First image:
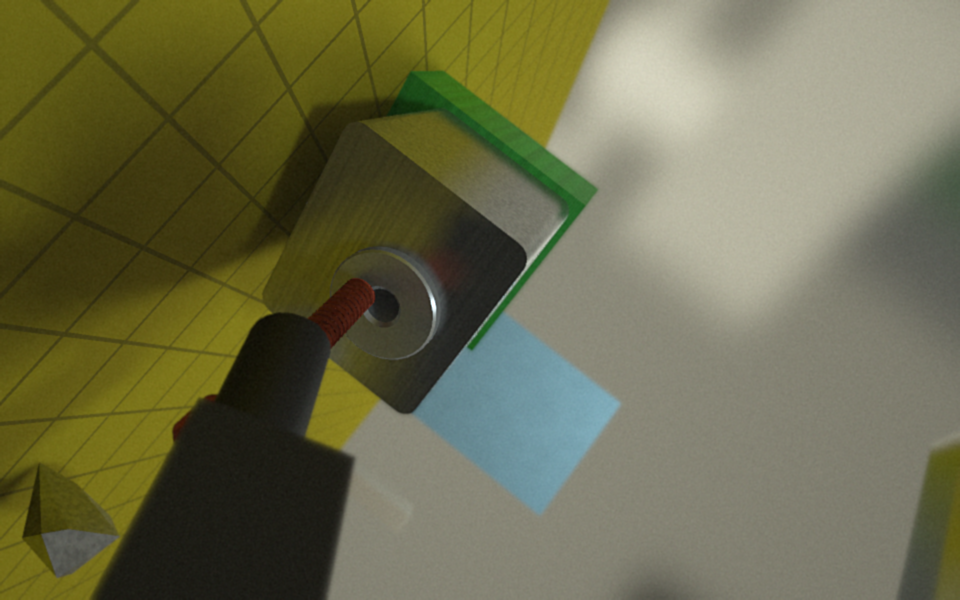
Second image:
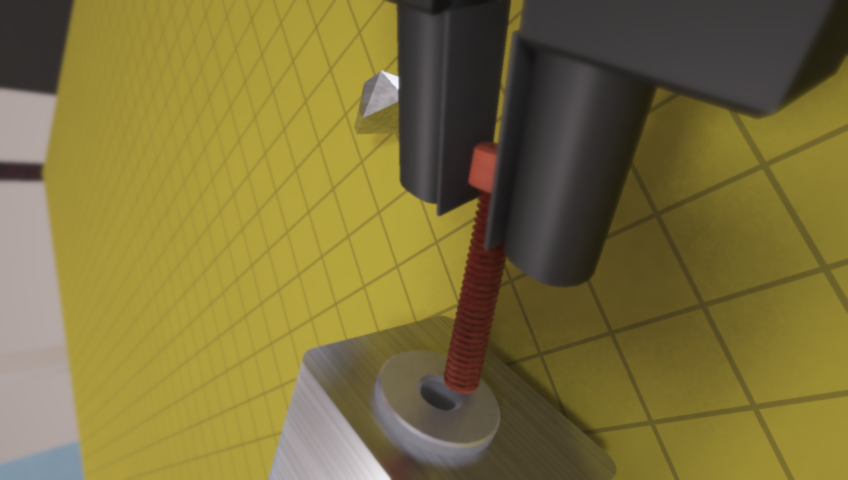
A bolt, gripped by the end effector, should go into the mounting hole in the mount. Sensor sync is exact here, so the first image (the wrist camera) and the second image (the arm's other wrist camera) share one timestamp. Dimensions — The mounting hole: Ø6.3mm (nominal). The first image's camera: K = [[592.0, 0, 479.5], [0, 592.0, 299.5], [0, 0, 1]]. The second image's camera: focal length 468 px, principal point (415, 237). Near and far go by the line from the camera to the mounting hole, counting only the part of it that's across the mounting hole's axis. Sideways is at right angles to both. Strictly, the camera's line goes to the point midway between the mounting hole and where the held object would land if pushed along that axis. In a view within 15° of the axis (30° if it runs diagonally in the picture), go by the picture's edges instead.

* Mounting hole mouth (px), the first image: (380, 307)
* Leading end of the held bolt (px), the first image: (360, 292)
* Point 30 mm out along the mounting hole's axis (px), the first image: (272, 390)
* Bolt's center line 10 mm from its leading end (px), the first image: (329, 323)
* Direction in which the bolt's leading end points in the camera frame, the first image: [0.34, -0.51, 0.79]
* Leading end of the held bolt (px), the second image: (460, 382)
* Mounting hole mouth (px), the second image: (440, 391)
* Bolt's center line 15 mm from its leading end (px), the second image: (477, 302)
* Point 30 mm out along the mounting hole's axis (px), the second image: (514, 226)
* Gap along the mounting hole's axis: 0.0007 m
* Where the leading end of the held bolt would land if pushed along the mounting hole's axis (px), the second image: (459, 385)
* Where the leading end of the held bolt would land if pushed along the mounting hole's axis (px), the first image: (362, 290)
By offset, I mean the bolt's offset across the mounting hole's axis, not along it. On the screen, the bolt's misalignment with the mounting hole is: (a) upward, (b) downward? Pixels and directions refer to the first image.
(a) upward
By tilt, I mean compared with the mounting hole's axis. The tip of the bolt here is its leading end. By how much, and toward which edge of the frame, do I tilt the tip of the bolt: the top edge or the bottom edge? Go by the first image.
7.4° toward the bottom edge
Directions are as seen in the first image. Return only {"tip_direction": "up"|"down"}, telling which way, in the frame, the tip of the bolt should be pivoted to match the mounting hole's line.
{"tip_direction": "down"}
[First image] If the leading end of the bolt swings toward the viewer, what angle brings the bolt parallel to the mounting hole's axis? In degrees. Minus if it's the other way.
-7.9
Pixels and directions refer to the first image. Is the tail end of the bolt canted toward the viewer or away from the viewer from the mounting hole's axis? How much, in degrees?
Away, 7.9°
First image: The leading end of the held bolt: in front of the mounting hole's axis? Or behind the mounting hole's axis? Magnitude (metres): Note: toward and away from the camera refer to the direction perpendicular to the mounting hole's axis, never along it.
Behind, 0.0010 m
